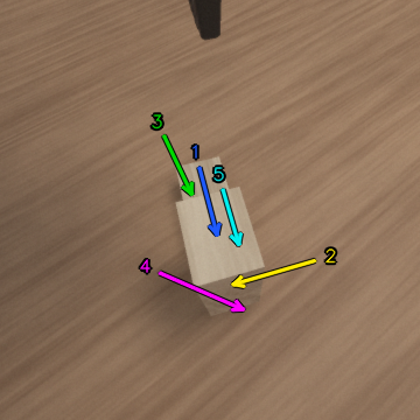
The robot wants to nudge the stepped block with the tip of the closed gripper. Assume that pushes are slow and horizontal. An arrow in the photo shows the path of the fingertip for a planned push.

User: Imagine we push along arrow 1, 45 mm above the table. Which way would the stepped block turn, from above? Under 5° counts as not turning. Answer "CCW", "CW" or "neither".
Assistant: neither
